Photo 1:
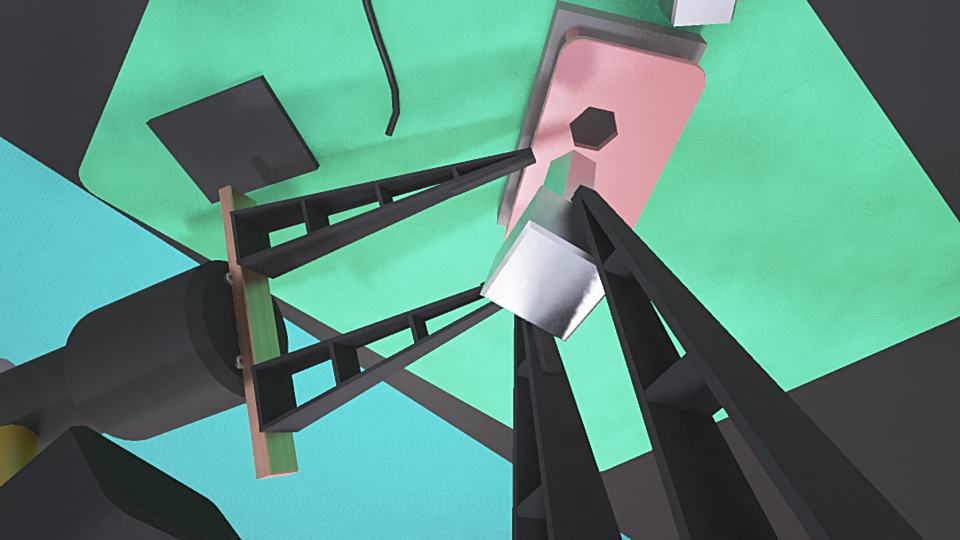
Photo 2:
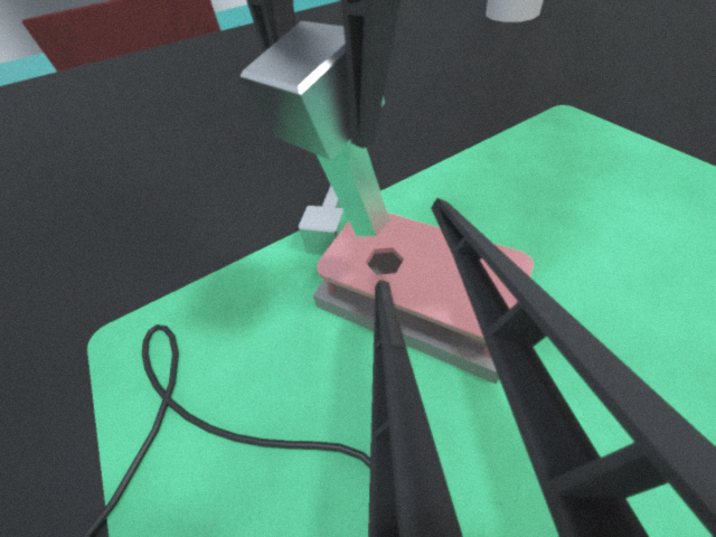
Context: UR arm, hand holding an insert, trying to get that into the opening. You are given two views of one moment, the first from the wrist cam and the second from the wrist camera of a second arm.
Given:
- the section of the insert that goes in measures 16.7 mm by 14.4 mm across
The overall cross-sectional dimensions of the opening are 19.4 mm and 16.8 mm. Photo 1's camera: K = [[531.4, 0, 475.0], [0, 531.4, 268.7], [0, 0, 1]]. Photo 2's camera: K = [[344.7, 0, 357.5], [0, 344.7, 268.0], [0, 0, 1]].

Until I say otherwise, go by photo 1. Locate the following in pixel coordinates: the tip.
(572, 174)

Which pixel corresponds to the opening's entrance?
(593, 129)

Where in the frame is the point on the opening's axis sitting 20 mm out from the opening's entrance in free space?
(600, 155)

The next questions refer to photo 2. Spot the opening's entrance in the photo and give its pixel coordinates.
(384, 260)

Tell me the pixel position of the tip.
(369, 221)

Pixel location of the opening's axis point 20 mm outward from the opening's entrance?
(383, 232)

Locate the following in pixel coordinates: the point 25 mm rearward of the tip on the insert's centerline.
(351, 176)

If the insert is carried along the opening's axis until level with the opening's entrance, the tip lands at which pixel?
(374, 277)

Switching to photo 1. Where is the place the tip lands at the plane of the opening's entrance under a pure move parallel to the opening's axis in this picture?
(565, 122)

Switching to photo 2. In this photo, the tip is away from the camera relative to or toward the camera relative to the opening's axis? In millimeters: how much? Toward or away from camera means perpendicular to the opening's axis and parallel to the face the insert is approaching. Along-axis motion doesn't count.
9.9 mm toward

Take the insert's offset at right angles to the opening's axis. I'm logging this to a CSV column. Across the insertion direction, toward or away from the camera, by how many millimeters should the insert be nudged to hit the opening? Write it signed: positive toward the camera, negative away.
-9.9

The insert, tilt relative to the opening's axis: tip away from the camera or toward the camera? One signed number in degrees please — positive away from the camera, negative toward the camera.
+7.3

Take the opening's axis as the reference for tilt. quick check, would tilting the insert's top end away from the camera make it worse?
no

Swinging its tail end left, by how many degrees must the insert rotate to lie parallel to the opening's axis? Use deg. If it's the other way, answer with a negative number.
-11.1

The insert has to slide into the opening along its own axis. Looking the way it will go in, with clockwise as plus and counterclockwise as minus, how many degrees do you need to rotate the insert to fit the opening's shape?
-14.2°

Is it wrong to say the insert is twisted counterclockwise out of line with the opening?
Yes

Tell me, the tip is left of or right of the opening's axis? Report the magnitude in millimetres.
5.6 mm left

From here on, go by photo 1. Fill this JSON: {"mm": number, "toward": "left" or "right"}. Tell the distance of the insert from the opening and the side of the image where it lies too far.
{"mm": 9.9, "toward": "left"}

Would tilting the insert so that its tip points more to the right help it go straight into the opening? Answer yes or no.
no
